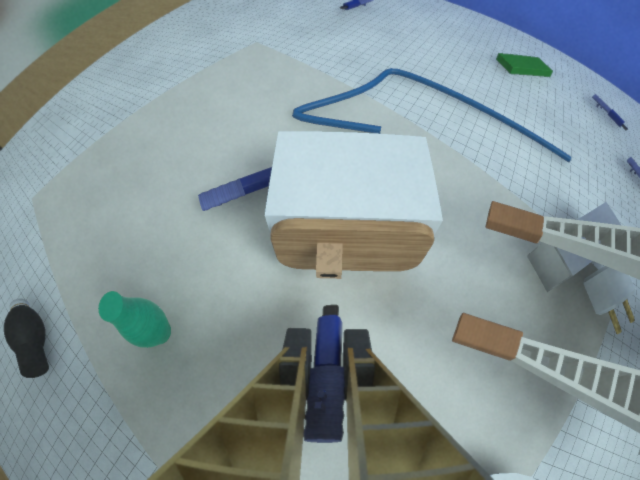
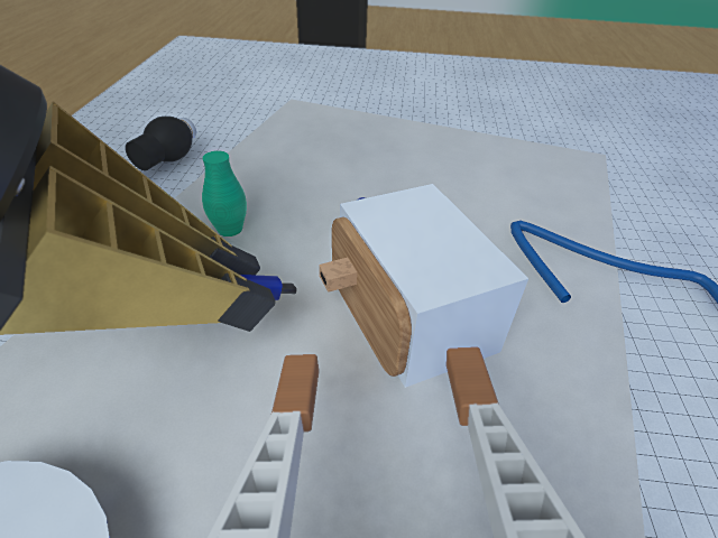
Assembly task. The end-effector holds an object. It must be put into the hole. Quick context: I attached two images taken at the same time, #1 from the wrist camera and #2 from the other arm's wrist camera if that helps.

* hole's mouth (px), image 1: (328, 275)
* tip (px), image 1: (330, 306)
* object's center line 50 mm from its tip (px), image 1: (323, 425)
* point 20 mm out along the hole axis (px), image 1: (327, 321)
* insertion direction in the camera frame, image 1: [0.04, -0.89, 0.46]
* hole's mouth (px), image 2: (323, 278)
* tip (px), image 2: (293, 288)
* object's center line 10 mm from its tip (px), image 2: (271, 287)
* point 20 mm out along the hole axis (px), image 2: (279, 290)
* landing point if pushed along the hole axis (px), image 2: (324, 280)
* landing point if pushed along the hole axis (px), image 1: (331, 275)
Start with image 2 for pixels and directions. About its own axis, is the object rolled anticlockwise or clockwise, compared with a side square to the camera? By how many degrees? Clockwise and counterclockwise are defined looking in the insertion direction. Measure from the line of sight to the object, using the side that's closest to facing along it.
Unclear from this view: probably between 45 degrees clockwise and 12 degrees clockwise. A closer look or another angle would help.
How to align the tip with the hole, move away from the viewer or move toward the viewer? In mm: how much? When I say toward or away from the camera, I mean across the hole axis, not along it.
away, 0.8 mm
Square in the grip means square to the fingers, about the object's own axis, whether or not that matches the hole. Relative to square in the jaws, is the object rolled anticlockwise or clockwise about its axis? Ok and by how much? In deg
anticlockwise, 15 degrees
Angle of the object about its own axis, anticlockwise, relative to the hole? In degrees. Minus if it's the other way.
16
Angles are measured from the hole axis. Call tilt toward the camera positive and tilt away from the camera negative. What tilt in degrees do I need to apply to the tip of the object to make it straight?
+14°
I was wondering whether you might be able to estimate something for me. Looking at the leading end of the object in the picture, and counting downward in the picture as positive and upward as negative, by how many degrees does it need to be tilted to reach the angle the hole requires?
-15°
